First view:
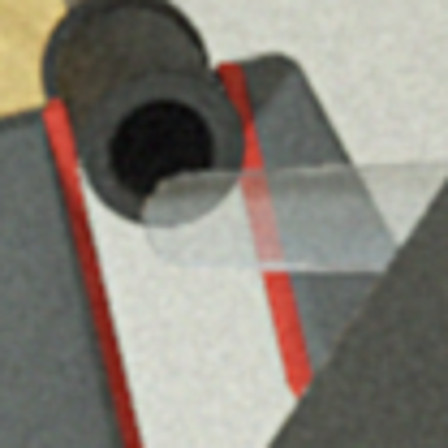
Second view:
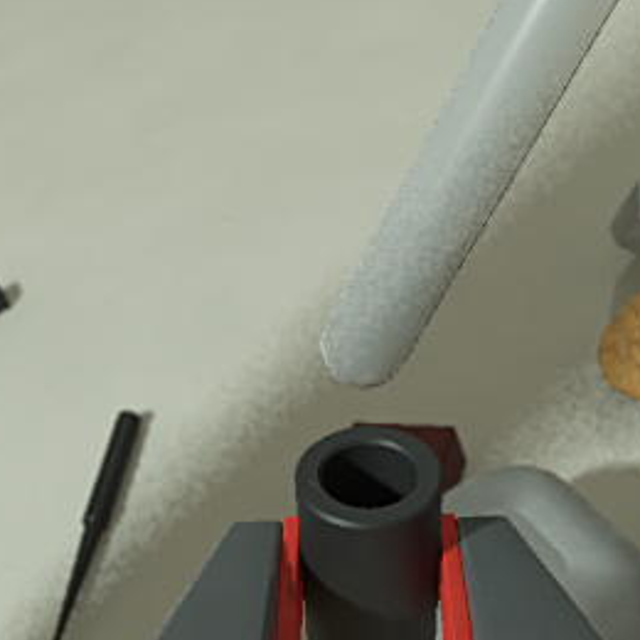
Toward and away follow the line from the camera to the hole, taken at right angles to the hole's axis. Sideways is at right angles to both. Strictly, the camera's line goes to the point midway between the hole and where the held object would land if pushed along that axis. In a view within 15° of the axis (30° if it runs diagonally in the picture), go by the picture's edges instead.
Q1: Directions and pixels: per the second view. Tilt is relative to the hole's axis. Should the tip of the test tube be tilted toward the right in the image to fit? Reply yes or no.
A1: yes
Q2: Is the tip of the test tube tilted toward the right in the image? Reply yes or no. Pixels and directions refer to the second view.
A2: no
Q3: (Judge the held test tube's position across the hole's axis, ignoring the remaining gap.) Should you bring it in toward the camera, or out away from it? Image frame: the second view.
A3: Out away from it
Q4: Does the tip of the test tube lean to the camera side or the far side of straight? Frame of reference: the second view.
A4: It leans to the camera side, by 10°.
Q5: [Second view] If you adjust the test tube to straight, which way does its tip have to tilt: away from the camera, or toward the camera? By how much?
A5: Away from the camera, 10 degrees
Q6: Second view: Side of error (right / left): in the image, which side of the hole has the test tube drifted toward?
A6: Left
